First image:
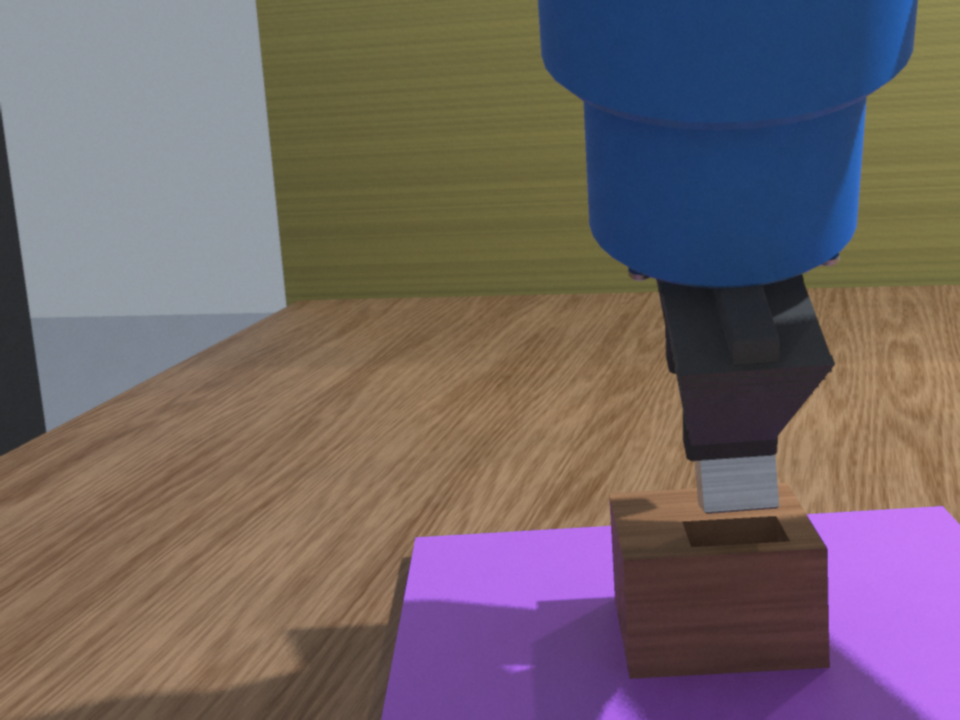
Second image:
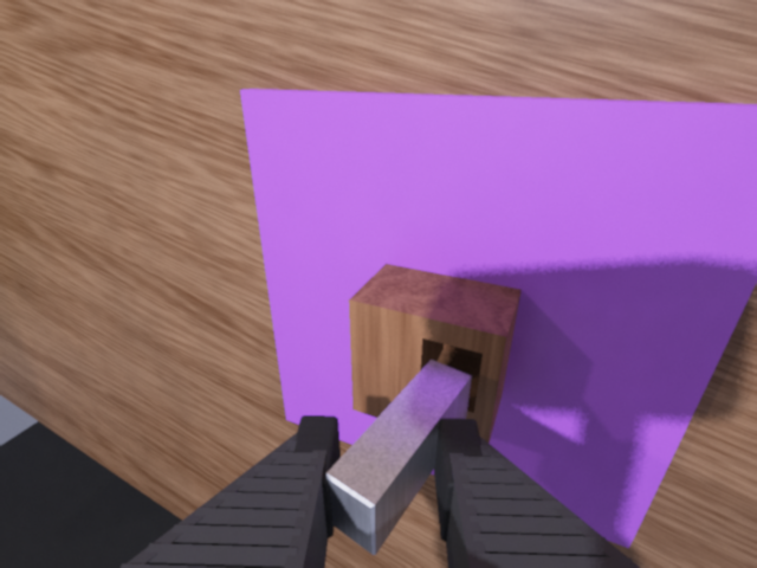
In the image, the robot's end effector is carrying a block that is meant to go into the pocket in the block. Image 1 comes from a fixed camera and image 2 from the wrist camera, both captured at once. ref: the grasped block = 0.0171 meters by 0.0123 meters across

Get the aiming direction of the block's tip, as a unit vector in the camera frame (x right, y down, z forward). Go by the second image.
[0.58, -0.40, 0.71]
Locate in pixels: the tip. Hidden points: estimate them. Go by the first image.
(738, 508)
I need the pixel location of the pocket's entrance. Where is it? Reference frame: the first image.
(734, 531)
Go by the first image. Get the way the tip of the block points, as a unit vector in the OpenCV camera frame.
[0.08, 1.00, 0.03]
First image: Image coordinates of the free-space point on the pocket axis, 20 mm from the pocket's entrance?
(732, 449)
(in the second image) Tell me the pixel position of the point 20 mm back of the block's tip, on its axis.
(413, 435)
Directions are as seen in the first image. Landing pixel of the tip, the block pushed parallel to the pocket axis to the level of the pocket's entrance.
(738, 533)
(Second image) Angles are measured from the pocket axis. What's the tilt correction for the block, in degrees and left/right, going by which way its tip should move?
10° left
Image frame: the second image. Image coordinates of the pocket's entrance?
(448, 376)
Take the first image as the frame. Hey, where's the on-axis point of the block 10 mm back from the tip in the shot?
(734, 465)
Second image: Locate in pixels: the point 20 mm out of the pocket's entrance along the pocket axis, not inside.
(427, 422)
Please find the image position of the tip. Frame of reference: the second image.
(449, 389)
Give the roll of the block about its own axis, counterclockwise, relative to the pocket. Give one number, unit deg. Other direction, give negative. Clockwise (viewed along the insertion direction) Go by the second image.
0
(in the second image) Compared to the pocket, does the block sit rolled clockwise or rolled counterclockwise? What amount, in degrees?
0°
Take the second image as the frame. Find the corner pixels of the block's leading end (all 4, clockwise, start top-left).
(433, 360), (470, 375), (464, 418), (430, 402)
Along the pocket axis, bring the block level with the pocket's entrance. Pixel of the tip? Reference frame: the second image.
(455, 376)
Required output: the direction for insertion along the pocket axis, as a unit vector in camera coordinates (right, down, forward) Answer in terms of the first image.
[0.07, 0.97, 0.22]
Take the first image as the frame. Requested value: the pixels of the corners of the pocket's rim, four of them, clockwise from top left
(681, 521), (776, 515), (790, 541), (691, 547)
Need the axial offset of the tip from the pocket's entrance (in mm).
6.4
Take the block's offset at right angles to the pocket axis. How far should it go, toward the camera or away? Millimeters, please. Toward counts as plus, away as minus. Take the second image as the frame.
-1.1 mm
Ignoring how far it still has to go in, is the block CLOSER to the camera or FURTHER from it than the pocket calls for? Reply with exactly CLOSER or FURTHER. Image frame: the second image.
CLOSER
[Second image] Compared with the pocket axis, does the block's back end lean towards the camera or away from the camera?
Away
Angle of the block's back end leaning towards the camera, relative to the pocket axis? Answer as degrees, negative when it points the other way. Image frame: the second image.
-4
